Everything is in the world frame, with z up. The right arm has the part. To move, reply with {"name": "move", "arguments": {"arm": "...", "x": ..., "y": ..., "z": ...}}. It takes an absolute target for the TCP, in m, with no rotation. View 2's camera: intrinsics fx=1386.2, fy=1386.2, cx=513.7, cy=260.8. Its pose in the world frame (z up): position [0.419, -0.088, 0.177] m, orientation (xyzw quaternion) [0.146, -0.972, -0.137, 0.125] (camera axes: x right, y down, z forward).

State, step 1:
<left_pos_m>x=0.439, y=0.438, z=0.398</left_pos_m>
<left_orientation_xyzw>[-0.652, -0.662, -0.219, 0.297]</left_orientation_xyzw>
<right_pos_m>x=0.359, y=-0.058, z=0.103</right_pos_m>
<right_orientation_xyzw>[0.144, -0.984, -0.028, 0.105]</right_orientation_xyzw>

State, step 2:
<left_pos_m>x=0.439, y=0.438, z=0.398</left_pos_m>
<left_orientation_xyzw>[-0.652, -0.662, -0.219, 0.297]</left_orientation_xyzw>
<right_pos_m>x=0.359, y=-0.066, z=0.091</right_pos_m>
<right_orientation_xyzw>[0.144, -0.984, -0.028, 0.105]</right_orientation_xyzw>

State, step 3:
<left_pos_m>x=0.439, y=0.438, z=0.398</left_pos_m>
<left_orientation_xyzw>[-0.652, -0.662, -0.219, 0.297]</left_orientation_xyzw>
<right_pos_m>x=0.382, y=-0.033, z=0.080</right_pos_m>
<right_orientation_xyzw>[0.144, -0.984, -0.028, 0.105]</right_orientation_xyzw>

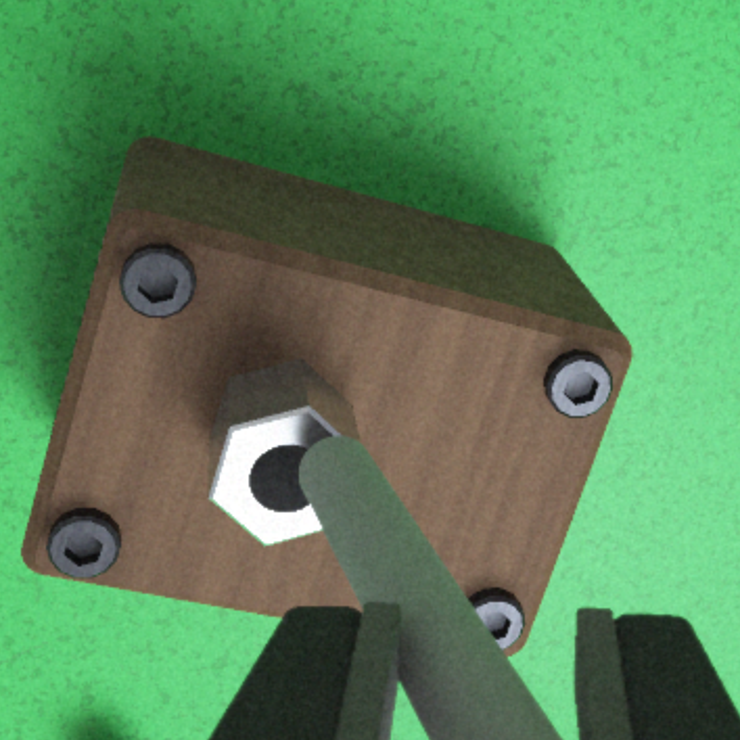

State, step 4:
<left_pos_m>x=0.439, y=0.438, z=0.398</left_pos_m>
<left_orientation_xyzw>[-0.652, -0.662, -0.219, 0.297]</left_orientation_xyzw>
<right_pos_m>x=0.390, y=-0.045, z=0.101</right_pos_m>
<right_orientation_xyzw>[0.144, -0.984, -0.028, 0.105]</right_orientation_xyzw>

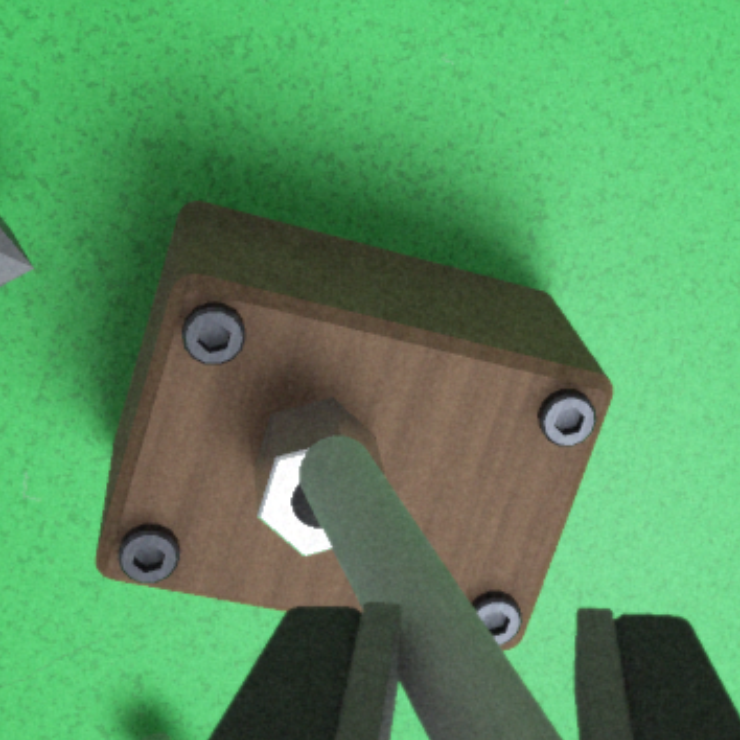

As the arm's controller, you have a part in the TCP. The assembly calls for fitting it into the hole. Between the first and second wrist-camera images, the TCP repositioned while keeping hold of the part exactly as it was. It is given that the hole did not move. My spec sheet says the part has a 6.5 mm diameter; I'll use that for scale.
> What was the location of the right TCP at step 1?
x=0.359, y=-0.058, z=0.103
